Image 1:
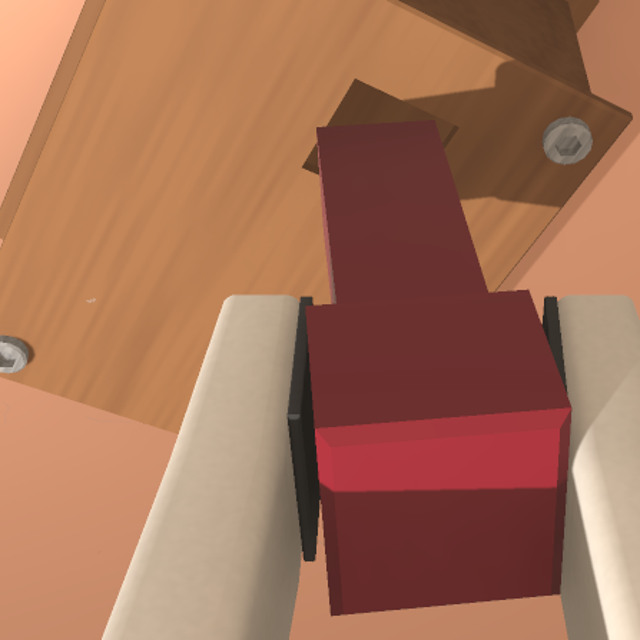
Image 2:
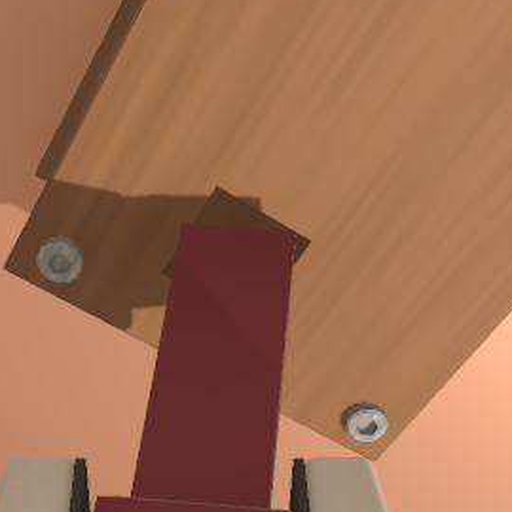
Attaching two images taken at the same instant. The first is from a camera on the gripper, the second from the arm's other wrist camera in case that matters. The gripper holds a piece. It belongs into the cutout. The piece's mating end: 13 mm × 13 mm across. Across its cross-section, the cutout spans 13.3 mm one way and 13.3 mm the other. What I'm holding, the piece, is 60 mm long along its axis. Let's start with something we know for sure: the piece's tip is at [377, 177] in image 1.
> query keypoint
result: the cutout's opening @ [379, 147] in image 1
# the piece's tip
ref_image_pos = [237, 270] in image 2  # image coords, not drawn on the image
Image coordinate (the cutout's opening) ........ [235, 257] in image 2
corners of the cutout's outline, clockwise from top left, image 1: [355, 78], [459, 127], [402, 210], [301, 167]
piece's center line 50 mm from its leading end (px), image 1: [430, 441]
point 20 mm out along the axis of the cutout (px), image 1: [384, 260]
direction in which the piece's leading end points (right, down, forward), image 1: [-0.12, -0.58, 0.81]
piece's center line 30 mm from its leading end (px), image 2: [210, 463]
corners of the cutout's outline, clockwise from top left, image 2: [216, 185], [311, 241], [252, 323], [161, 273]
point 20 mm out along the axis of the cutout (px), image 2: [231, 347]
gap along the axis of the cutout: 4.6 mm
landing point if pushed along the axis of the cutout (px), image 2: [238, 251]
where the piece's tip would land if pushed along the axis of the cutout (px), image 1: [376, 153]

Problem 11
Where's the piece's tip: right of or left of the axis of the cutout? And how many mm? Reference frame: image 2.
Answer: right, 0.3 mm

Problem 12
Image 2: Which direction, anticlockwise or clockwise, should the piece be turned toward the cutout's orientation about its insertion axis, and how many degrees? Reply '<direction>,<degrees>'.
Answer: clockwise,30

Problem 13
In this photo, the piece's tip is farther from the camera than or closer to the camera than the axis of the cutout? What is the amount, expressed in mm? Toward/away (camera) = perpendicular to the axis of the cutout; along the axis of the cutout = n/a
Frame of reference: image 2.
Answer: closer, 0.8 mm

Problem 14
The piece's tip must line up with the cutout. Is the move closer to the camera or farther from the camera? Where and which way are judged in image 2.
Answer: farther

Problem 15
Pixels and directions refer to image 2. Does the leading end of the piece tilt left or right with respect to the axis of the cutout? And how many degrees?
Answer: right, 4°

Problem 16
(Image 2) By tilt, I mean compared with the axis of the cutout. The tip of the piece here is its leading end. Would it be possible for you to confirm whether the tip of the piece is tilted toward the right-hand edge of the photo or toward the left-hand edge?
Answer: It is tilted toward the right-hand edge.

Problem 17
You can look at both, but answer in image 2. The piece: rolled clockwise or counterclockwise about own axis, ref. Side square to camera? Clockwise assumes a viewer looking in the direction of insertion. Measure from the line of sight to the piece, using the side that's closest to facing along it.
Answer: counterclockwise

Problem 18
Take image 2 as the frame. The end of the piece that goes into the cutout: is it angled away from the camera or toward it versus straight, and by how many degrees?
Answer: Toward the camera, 11°

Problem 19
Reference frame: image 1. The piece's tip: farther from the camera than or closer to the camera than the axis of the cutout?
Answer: farther

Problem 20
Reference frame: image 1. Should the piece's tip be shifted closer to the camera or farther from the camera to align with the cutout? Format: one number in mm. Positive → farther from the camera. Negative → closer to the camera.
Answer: -0.8
